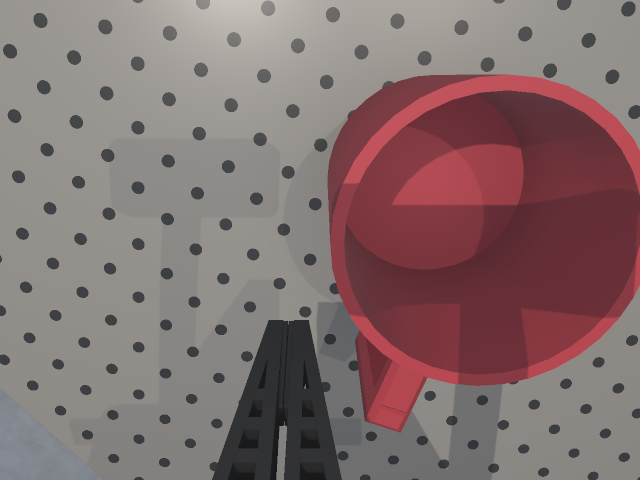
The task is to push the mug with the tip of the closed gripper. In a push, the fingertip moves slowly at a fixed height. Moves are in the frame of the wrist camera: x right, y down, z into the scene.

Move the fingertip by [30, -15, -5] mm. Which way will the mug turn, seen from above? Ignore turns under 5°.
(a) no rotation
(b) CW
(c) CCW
a

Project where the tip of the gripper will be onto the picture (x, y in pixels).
[391, 280]

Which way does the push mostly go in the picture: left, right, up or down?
right

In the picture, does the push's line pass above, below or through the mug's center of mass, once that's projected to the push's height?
Through it

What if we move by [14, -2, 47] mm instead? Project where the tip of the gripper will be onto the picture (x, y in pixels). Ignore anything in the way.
[332, 304]

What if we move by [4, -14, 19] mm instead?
[304, 277]

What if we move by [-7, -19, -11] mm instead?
[262, 266]

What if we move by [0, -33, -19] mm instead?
[285, 215]
